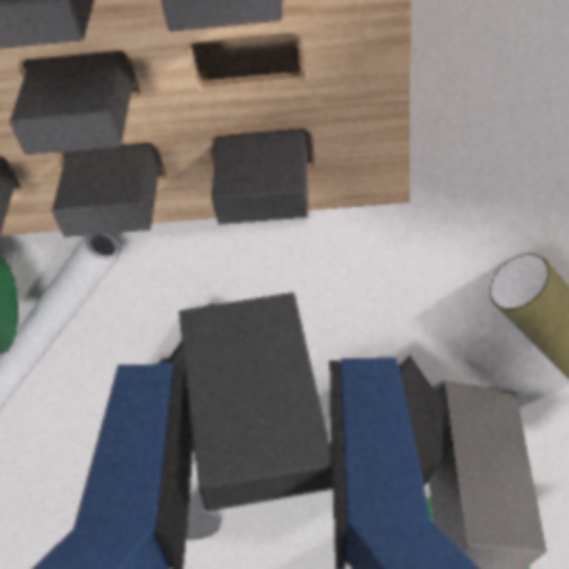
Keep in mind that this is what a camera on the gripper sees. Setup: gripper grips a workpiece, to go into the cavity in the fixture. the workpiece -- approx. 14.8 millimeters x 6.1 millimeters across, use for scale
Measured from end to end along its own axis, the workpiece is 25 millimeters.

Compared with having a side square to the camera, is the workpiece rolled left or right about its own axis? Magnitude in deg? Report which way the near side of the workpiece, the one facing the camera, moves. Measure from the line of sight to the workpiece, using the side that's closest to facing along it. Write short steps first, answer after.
Across its tip, its midline runs from [181, 323] to [295, 305]
Square to the camera, that would run from [181, 324] to [295, 305]
So it's rolled about 1° right
So: right, 1°

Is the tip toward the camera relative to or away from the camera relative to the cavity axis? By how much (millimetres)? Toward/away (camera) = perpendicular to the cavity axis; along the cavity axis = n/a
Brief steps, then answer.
Tip at [238, 314], cavity at [246, 63]
Gap along the axis ≈ 42.6 mm
Pushed straight in, it lands at [249, 106]
Its miss has a component of 43.1 px away from the camera
Scale that way ≈ 5.6 px/mm
Offset = 43.1 / 5.6 = 7.7 mm
So: away, 7.7 mm

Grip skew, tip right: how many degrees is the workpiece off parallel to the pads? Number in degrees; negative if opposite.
-10

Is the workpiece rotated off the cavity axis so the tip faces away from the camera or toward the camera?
away
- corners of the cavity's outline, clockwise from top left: [188, 45], [296, 35], [302, 79], [198, 89]
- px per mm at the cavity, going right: 6.7
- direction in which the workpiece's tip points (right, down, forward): [-0.17, -0.79, 0.59]
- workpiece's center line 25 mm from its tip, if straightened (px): [229, 490]
